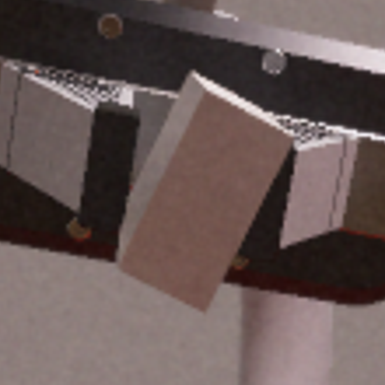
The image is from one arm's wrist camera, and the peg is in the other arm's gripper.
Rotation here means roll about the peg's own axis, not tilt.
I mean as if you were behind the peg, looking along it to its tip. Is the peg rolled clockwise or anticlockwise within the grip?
anticlockwise
